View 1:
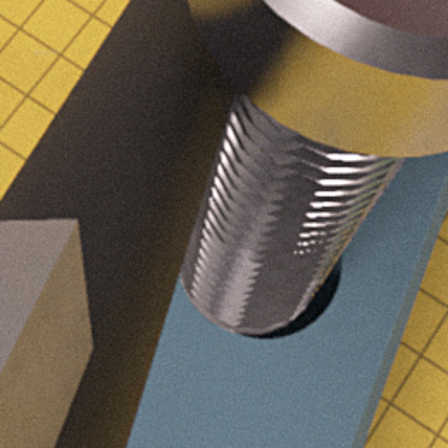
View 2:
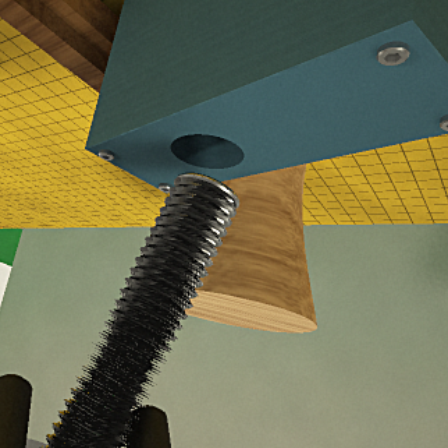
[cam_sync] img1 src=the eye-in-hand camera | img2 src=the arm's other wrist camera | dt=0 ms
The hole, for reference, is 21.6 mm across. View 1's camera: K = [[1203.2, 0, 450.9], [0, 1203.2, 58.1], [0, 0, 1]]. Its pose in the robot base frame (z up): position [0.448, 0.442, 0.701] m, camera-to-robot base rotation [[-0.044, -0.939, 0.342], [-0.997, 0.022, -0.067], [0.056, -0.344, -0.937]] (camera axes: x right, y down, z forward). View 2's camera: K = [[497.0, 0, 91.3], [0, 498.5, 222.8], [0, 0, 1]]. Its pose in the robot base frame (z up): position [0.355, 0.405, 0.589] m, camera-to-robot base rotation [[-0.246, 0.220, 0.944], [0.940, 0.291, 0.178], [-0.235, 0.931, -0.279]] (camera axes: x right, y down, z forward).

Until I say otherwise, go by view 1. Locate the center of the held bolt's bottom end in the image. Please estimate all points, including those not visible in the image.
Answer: (249, 264)
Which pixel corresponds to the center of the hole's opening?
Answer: (269, 265)
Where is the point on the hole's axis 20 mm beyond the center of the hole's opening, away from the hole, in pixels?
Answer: (257, 238)
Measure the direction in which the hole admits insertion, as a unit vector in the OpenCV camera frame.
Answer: [-0.06, 0.34, 0.94]
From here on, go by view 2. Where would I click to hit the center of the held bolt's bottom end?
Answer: (208, 190)
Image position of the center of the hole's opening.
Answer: (206, 152)
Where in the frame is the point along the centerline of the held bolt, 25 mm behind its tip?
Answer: (171, 266)
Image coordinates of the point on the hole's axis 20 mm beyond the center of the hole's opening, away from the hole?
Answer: (194, 215)
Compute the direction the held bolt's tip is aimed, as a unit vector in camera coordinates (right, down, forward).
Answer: [0.46, -0.86, 0.22]
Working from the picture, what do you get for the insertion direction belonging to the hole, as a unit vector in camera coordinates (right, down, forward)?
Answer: [0.24, -0.93, 0.28]
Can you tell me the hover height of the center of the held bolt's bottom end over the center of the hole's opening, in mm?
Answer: 12
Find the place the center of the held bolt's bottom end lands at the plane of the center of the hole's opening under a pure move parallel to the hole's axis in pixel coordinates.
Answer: (215, 152)
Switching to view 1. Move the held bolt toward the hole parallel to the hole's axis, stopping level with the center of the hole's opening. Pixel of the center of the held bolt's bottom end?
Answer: (257, 279)
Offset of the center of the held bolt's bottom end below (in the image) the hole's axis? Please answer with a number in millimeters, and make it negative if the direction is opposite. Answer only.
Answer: 2
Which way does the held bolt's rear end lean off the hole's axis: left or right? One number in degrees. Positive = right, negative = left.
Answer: 13
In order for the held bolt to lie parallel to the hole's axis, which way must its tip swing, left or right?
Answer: Right
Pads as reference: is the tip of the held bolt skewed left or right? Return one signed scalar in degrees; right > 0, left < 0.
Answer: -14
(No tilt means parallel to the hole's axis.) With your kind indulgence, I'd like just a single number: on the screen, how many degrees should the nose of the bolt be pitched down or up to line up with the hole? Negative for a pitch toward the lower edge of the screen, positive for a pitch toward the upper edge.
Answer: +6°
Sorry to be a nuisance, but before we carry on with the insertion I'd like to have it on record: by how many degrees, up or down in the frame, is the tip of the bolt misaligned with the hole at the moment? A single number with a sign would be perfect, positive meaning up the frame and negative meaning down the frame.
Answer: -6°
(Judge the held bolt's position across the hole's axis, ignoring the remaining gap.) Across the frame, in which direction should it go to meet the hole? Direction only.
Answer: right
